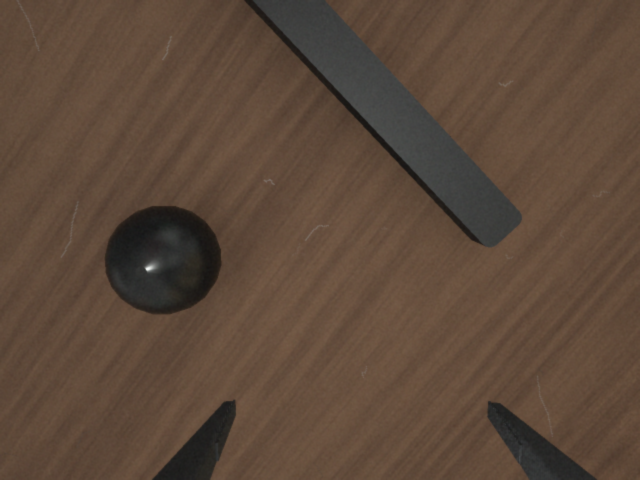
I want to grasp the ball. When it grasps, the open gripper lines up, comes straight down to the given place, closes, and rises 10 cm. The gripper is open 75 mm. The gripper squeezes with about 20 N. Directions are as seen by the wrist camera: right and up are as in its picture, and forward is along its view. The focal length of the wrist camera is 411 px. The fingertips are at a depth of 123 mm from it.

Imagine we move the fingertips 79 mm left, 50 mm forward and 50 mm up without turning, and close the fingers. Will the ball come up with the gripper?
Yes

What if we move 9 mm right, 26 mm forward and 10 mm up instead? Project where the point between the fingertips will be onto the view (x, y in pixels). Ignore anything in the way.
[379, 350]

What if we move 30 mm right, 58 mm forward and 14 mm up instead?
[416, 322]

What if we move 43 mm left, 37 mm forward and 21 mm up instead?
[239, 315]

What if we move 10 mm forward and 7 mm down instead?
[358, 416]
